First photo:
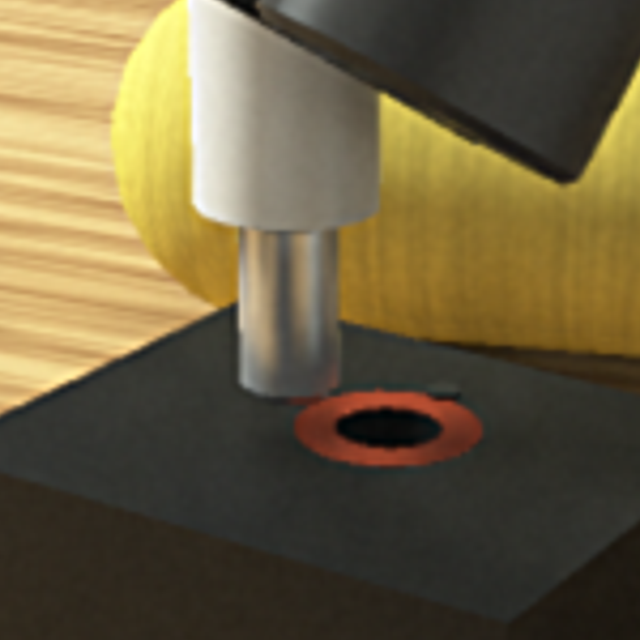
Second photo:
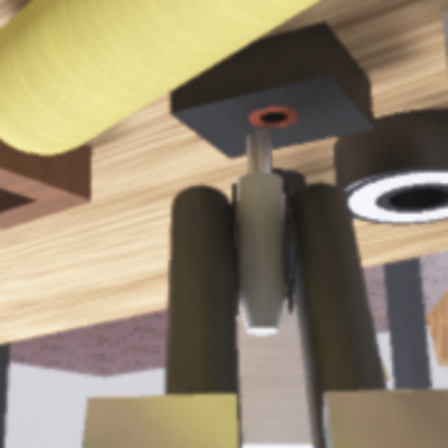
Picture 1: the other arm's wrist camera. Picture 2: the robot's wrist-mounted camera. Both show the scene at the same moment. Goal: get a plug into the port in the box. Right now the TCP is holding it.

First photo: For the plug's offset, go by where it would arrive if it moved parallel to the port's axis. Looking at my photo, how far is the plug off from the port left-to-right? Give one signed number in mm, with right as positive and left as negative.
-5.4 mm
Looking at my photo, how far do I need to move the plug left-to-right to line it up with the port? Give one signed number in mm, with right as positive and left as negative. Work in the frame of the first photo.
+5.4 mm
